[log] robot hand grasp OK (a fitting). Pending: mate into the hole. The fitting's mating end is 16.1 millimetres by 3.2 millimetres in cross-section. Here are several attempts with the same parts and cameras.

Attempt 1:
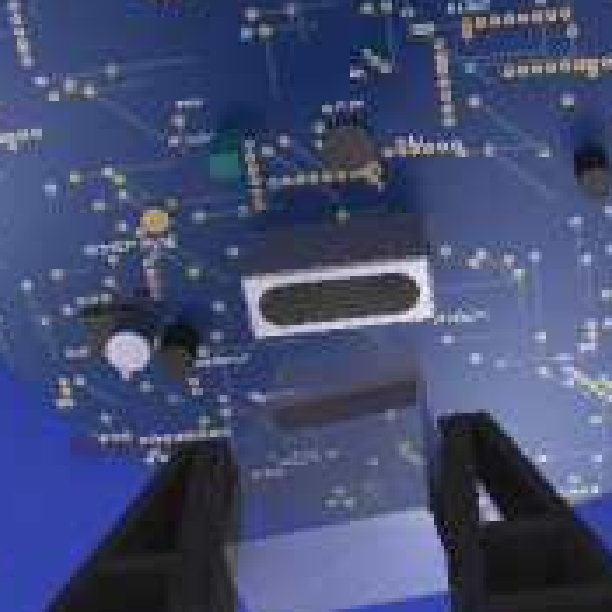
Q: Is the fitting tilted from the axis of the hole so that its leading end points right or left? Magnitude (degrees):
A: 1.2° right

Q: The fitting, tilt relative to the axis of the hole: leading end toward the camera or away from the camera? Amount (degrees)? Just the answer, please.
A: 4.0° toward

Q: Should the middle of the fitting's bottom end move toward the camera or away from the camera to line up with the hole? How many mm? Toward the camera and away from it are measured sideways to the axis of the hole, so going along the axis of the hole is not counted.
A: 1.2 mm away

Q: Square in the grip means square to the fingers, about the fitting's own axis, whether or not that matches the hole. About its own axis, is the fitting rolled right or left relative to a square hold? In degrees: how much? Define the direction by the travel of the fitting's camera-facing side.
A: 8.9° left

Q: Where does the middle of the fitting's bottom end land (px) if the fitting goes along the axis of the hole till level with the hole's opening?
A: (352, 290)

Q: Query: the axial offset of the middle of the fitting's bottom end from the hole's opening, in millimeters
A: 13.7

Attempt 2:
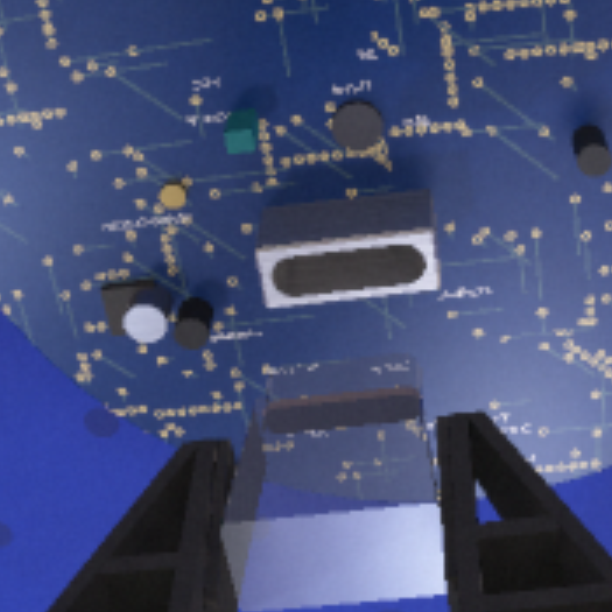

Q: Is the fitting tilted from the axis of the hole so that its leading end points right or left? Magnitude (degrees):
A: 0.0°

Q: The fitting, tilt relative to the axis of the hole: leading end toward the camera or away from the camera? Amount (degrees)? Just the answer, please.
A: 0.0°

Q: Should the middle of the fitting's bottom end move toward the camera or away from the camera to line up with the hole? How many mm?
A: 0.0 mm

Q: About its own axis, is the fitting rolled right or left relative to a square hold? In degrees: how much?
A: 0.0°

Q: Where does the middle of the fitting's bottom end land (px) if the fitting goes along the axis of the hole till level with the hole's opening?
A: (348, 270)

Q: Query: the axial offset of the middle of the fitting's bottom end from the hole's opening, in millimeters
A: 22.0

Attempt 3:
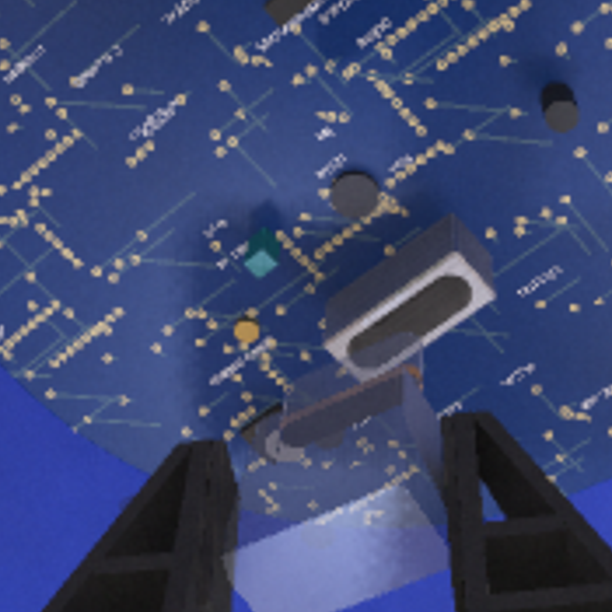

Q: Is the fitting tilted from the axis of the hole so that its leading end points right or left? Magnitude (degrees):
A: 2.3° right

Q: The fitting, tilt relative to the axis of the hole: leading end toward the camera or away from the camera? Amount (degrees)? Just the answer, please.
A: 1.8° toward

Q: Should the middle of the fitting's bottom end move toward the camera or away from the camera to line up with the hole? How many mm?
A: 10.1 mm away

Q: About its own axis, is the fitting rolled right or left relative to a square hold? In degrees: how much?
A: 22.3° left

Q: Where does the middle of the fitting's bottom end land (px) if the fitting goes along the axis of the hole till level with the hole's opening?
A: (357, 250)

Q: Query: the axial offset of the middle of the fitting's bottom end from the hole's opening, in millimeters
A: 25.9
